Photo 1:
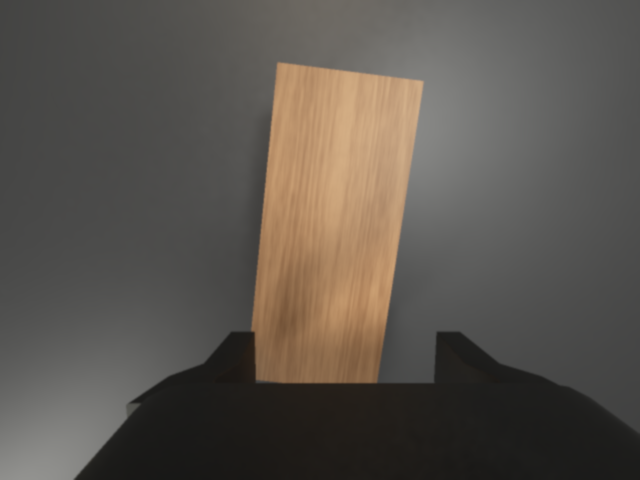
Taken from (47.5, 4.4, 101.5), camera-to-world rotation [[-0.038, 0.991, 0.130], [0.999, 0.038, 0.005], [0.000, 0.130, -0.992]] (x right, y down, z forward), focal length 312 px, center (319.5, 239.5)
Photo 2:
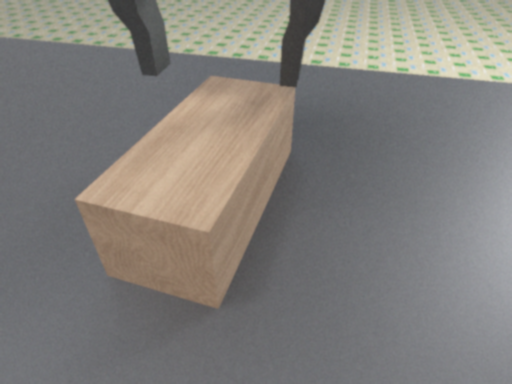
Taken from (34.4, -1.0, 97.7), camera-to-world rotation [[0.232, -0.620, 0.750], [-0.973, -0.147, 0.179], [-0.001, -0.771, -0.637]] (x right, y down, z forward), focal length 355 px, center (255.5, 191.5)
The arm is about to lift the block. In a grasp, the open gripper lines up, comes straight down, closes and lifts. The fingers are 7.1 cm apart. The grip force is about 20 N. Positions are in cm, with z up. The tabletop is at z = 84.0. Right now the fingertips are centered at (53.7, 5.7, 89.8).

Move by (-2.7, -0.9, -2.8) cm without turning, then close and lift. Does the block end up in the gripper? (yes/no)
yes

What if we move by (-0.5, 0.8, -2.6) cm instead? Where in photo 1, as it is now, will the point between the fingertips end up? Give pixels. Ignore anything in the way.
(358, 321)

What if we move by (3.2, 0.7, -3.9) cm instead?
(349, 376)

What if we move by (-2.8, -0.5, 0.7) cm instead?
(337, 293)

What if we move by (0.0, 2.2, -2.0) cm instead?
(389, 336)
